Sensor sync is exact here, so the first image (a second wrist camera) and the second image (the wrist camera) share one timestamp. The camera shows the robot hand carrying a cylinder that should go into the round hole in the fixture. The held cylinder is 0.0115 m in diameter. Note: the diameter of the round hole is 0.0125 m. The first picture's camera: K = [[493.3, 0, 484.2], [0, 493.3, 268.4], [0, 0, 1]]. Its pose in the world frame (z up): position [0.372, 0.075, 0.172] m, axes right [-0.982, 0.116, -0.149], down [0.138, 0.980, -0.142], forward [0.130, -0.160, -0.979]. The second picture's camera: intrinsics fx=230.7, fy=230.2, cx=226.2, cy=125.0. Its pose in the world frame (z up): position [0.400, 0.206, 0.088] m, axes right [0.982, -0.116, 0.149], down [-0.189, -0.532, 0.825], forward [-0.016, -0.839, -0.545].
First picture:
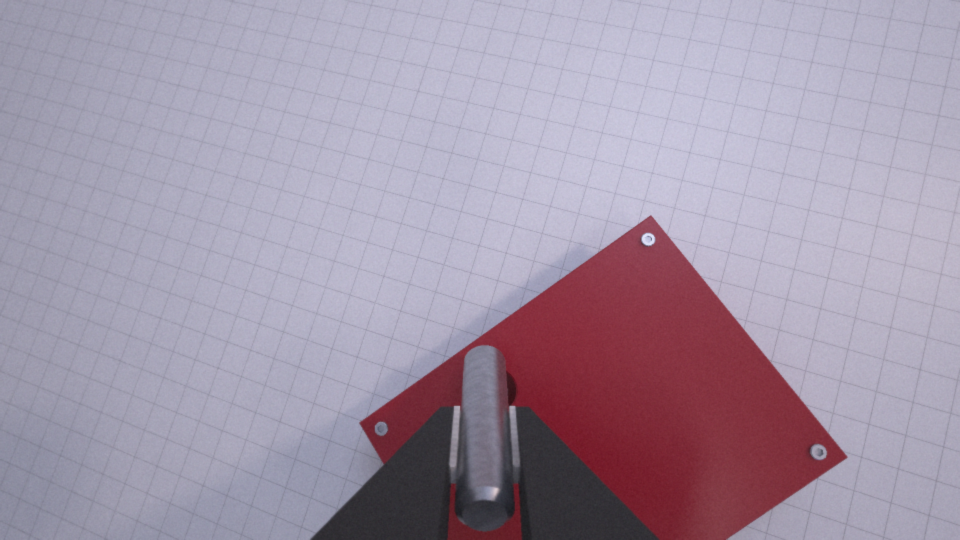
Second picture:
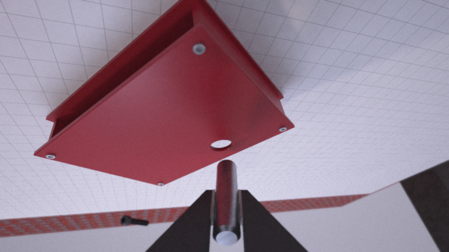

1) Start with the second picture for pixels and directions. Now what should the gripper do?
Swing the cylinder's rear end 5° to the right and 33° away from the viewer, pivoting on its tip. Shift the cylinder 1 mm to the left and 9 mm toward the viewer. Then push it straight in.

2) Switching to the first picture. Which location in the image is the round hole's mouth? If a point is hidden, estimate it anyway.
(494, 390)

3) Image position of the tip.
(484, 359)

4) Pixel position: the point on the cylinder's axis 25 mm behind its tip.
(484, 421)

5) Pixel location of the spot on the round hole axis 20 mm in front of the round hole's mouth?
(484, 398)

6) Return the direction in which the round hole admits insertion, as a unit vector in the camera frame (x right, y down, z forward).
[0.15, 0.14, 0.98]

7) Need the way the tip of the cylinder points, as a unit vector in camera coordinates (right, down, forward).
[0.00, -0.41, 0.91]

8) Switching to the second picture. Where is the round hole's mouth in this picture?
(221, 145)

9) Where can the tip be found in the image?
(226, 166)

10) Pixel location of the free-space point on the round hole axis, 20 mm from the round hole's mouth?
(226, 178)

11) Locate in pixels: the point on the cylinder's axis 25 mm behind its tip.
(226, 194)

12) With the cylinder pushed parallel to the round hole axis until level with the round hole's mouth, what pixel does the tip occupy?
(224, 152)

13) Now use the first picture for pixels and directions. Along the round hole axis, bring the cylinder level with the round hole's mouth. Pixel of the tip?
(489, 358)

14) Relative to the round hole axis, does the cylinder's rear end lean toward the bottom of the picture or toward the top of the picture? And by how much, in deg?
32° down

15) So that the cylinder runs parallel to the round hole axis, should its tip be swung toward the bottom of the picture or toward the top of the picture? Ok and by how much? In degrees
32° down

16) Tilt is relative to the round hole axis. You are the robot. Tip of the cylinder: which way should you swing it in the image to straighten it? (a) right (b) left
a

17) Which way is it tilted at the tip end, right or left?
left
